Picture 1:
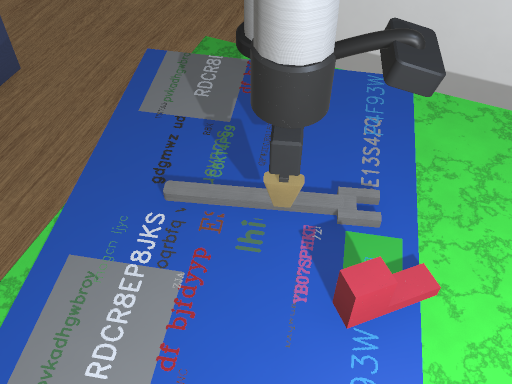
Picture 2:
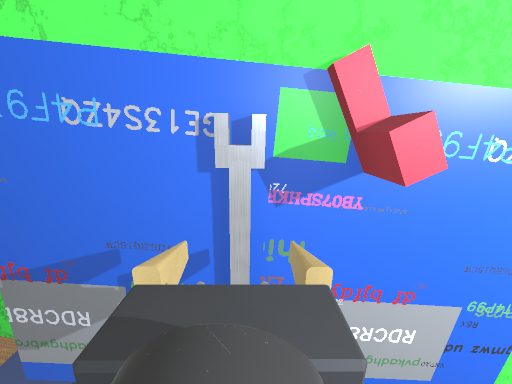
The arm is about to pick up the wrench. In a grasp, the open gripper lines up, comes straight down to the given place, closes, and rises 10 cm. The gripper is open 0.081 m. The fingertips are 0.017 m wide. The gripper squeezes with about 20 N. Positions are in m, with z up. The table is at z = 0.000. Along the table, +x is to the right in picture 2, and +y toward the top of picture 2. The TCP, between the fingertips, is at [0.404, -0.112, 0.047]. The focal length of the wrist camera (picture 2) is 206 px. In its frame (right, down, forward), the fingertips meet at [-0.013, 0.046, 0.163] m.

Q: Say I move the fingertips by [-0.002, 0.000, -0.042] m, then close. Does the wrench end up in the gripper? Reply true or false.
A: true

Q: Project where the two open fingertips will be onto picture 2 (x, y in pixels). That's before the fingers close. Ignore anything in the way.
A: [198, 227] and [280, 227]

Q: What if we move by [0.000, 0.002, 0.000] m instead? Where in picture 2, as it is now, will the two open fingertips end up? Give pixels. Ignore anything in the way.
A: [187, 247] and [290, 247]

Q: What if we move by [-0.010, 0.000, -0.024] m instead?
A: [185, 235] and [274, 236]

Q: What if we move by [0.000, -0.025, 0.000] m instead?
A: [190, 276] and [288, 276]

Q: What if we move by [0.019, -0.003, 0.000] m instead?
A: [211, 252] and [313, 253]
